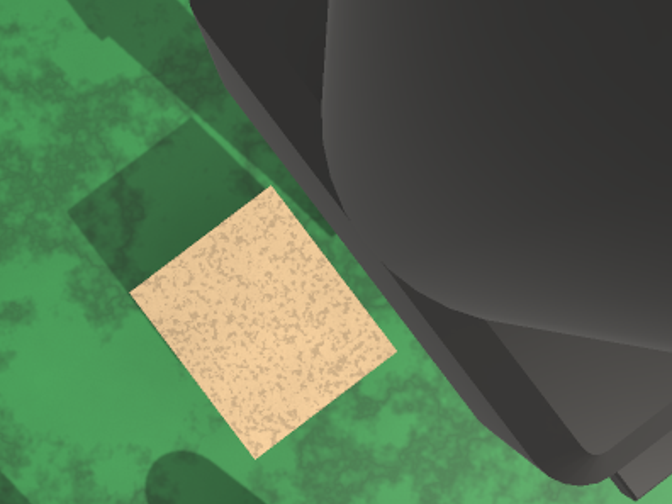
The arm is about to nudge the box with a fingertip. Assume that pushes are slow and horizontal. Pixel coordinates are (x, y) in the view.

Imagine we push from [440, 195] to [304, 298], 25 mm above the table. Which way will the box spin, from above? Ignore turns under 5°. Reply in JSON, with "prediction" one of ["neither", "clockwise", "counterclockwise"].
{"prediction": "neither"}
